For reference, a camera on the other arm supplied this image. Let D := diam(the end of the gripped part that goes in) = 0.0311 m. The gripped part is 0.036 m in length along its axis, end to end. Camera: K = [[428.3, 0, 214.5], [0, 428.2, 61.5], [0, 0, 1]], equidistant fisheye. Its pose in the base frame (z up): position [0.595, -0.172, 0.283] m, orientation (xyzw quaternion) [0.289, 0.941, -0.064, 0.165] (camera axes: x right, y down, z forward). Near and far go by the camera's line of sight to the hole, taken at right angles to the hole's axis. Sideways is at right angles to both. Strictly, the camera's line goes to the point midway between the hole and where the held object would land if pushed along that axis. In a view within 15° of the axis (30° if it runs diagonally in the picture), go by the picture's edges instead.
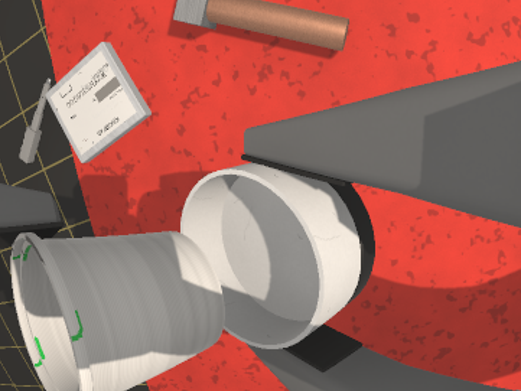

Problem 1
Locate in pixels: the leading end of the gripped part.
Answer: (181, 291)

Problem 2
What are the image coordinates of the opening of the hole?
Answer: (241, 263)

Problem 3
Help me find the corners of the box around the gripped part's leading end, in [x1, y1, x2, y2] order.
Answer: [147, 231, 224, 348]

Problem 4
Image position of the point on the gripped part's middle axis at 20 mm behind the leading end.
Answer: (108, 312)

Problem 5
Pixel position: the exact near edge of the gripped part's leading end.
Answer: (217, 277)

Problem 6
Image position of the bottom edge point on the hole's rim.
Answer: (280, 343)

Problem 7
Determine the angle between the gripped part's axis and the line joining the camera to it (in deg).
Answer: 58

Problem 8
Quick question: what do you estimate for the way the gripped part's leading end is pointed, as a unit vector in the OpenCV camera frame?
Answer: [0.76, 0.06, 0.65]

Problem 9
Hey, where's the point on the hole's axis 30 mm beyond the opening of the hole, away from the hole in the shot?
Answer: (134, 306)

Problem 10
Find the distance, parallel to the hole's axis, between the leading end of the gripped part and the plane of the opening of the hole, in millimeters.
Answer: 11 mm

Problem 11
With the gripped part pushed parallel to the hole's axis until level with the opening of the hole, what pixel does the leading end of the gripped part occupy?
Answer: (214, 277)

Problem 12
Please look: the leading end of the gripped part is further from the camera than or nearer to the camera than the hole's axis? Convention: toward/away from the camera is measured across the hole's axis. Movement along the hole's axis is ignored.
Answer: Further

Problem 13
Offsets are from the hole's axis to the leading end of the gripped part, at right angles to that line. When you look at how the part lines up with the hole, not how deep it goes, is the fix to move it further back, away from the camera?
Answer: No

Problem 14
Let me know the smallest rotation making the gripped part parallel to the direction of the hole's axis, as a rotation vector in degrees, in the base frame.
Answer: [-3, 0, 1]

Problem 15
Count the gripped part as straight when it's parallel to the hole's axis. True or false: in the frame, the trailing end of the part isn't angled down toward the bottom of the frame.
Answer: True

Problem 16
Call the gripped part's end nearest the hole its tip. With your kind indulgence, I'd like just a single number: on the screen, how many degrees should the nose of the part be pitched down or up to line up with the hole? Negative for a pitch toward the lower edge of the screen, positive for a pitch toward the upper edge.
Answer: +4°

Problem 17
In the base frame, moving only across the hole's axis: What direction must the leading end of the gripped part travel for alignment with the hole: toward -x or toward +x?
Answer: -x

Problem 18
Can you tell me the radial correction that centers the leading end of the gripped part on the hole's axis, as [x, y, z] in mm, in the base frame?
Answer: [-11.2, -1.5, 4.5]

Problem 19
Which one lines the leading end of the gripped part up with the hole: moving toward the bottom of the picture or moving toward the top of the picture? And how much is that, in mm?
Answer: 1 mm up
